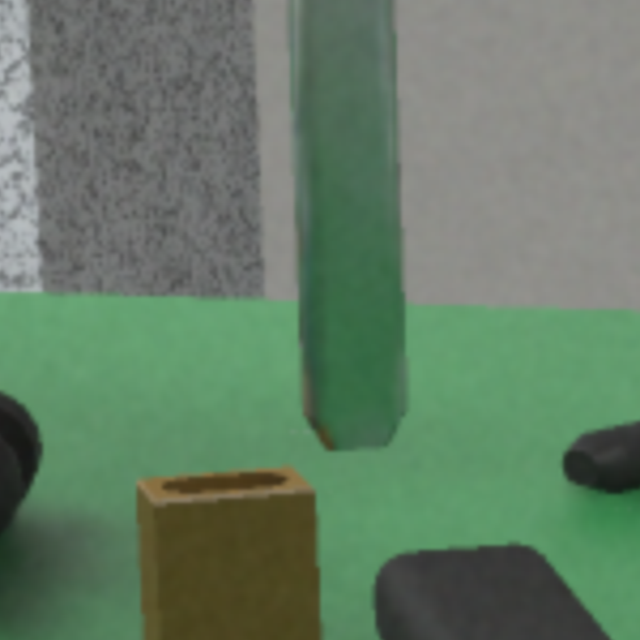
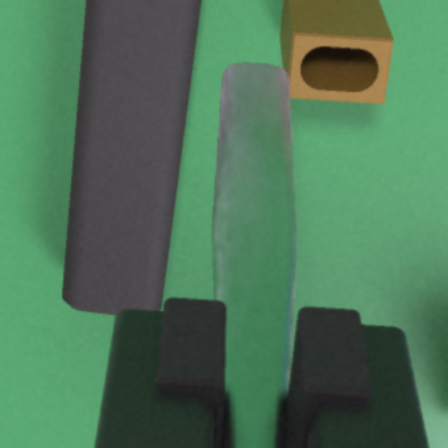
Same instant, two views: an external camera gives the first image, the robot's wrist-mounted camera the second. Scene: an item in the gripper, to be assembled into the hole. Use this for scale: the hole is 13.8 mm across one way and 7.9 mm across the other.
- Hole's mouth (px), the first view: [225, 482]
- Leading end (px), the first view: [356, 447]
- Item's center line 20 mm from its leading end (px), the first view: [349, 262]
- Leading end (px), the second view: [255, 72]
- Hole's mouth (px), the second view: [339, 69]
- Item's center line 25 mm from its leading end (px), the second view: [255, 128]
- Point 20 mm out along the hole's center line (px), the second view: [348, 107]
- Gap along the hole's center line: 2.6 mm
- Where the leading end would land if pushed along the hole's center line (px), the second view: [255, 67]
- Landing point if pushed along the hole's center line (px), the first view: [357, 470]

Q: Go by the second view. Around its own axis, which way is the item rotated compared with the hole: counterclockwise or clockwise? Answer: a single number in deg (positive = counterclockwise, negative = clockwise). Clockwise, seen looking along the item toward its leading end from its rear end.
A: 0

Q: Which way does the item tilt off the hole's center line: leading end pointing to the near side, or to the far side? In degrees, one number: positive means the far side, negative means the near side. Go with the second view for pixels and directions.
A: -3

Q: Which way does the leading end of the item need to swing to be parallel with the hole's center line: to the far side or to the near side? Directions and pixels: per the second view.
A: Far side

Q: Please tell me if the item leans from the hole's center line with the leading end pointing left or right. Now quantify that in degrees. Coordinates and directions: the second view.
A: 1 degree right

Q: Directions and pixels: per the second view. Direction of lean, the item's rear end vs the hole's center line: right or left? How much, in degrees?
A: 1 degree left

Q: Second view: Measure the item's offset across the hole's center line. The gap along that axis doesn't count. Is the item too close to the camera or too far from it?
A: Too close

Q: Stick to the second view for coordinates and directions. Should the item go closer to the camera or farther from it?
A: Farther
